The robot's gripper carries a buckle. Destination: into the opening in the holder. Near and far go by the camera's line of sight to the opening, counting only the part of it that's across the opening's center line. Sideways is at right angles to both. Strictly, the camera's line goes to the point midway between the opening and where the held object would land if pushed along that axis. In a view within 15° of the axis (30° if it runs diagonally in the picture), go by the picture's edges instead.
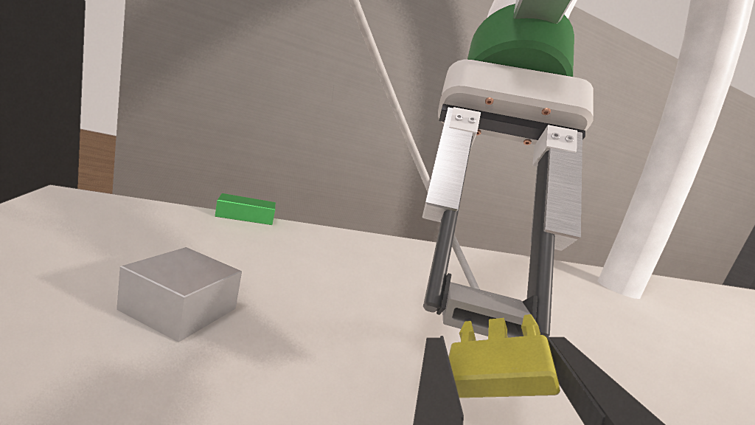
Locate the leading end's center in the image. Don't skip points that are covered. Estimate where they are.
(498, 323)
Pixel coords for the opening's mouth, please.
(488, 322)
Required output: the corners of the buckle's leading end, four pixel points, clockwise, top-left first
(463, 321), (531, 314), (534, 325), (466, 332)
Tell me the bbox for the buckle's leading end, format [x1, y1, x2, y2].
[463, 314, 534, 332]
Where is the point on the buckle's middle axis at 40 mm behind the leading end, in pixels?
(498, 382)
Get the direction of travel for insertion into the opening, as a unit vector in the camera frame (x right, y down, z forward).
[0.16, -0.12, 0.98]
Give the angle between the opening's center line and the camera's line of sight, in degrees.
25.7°
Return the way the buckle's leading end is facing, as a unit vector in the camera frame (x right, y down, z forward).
[0.33, -0.18, 0.93]
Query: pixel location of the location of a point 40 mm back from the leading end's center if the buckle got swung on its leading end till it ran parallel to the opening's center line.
(521, 378)
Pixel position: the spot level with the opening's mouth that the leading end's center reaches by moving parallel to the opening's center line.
(495, 318)
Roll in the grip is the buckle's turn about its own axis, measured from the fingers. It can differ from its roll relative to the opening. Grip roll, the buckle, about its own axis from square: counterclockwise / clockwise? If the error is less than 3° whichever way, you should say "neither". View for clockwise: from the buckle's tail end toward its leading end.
Counterclockwise
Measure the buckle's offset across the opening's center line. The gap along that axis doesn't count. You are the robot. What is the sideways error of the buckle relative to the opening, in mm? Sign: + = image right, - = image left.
+4 mm
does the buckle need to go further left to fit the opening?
yes
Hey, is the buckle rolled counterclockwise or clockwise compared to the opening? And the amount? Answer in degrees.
Counterclockwise, 28.4°
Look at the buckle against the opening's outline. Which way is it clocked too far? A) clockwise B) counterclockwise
B
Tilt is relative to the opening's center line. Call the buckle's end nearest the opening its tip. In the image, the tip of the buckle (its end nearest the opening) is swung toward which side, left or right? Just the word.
right
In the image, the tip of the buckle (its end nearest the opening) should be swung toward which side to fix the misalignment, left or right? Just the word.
left
